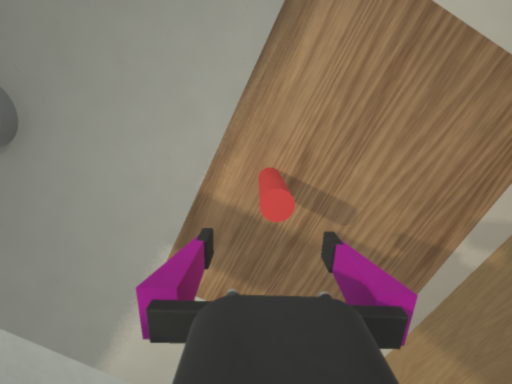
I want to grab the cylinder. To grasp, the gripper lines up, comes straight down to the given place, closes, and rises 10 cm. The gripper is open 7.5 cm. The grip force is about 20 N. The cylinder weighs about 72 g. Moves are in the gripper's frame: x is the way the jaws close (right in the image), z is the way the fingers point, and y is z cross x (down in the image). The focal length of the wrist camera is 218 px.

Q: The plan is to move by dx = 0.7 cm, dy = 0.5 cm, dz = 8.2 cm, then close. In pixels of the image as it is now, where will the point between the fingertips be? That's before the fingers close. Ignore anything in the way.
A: (270, 209)

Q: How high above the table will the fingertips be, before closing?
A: 7.1 cm

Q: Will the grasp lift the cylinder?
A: No.
